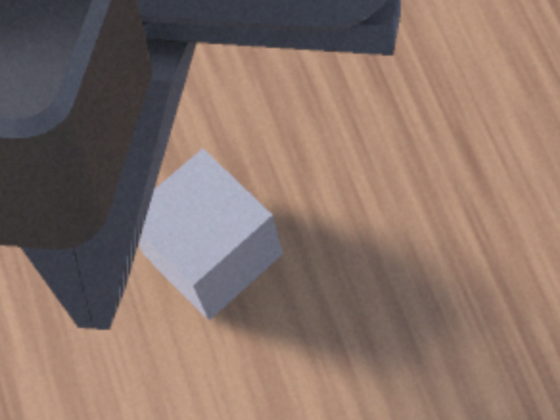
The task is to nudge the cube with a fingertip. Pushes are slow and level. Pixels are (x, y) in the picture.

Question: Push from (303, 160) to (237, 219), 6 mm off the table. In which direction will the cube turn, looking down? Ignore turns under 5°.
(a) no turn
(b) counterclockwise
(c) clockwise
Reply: a
